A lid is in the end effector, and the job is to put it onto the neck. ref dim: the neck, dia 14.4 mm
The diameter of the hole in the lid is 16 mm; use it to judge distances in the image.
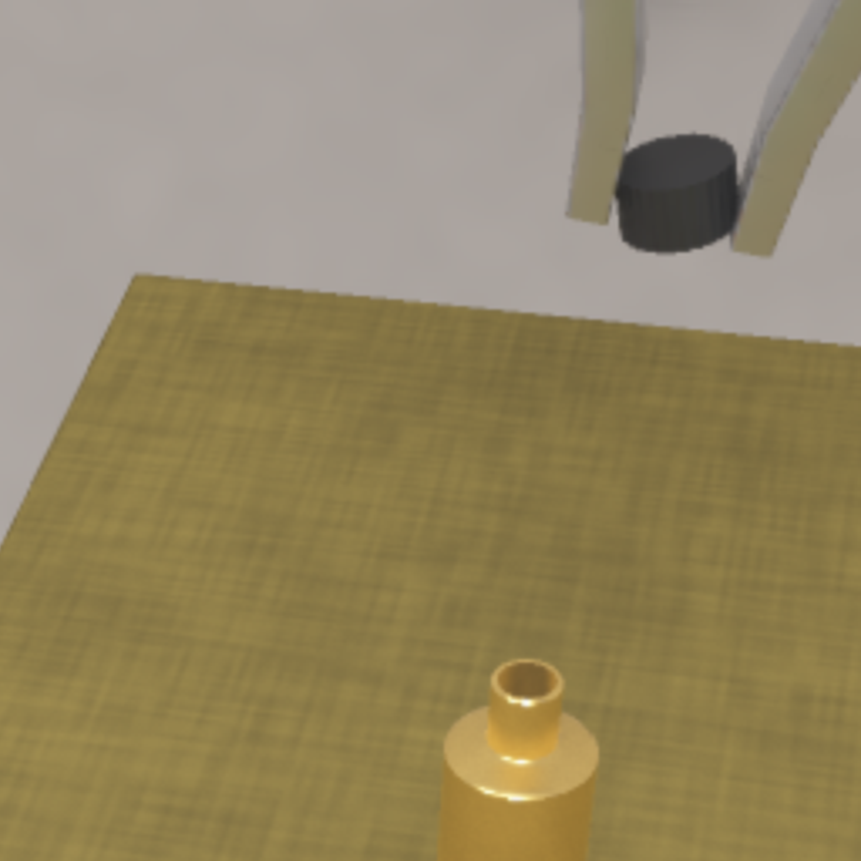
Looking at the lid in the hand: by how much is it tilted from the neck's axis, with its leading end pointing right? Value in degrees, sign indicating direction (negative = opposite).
11
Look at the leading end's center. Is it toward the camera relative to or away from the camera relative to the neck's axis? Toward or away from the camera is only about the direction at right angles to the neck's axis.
Away
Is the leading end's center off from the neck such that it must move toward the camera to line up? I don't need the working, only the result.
Yes
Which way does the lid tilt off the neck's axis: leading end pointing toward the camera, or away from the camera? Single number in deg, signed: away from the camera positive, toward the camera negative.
-1
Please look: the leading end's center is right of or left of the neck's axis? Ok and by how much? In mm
Right, 19.2 mm
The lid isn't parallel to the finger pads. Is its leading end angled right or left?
Right
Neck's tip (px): [527, 680]
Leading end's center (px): [680, 224]
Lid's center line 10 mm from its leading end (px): [675, 173]
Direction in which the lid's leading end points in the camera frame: [0.23, 0.74, 0.63]
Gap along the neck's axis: 90.5 mm
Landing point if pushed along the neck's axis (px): [630, 631]
